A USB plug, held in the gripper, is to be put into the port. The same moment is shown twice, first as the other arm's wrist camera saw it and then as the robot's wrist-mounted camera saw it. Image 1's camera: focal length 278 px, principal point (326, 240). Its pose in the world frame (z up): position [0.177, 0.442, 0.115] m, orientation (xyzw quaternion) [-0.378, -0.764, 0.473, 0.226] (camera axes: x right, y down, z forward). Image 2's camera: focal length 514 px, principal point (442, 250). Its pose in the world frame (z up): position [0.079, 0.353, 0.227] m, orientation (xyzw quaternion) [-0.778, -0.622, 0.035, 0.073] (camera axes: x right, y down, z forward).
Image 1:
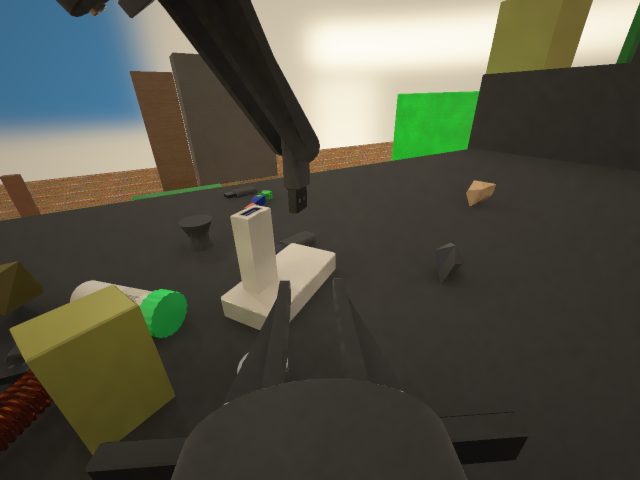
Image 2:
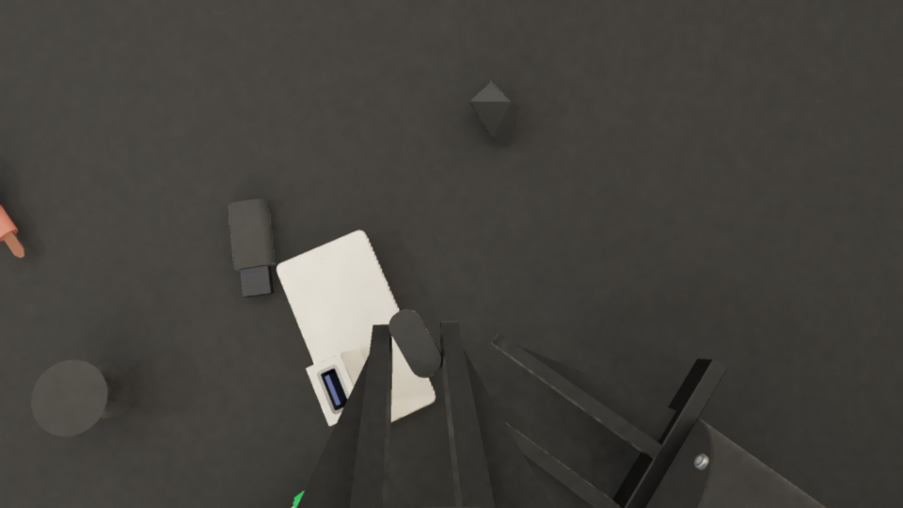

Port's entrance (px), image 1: (250, 211)
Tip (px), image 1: (298, 209)
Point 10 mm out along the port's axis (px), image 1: (248, 193)
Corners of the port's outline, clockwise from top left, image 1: (239, 214), (254, 207), (261, 208), (246, 216)
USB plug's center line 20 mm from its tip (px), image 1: (296, 169)
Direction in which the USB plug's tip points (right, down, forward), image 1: [-0.01, 0.91, 0.41]
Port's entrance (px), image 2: (334, 389)
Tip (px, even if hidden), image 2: (419, 345)
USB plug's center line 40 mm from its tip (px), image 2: (414, 342)
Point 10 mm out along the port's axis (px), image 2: (329, 393)
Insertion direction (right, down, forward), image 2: [-0.04, 0.16, 0.99]
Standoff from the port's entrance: 5.0 mm
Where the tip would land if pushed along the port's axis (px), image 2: (419, 345)
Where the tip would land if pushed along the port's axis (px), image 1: (298, 219)

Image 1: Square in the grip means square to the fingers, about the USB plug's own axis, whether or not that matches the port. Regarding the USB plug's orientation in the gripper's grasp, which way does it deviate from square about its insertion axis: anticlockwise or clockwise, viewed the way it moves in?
Anticlockwise

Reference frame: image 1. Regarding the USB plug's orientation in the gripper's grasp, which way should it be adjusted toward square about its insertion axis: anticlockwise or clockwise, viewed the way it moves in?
Clockwise

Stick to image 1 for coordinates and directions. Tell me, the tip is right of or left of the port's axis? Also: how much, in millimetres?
Right, 24.2 mm

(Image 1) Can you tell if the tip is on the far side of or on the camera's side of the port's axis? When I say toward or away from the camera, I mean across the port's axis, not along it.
Camera's side

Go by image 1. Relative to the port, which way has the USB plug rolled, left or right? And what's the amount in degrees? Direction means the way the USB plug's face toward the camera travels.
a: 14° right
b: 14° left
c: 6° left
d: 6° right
d

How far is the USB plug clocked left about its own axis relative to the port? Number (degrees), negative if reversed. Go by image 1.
-6

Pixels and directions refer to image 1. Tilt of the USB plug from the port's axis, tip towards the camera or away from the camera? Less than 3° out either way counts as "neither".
neither

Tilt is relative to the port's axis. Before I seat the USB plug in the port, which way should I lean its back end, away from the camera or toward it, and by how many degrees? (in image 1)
Toward the camera, by 2 degrees.

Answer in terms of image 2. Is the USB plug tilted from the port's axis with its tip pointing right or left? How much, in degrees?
Right, 1°
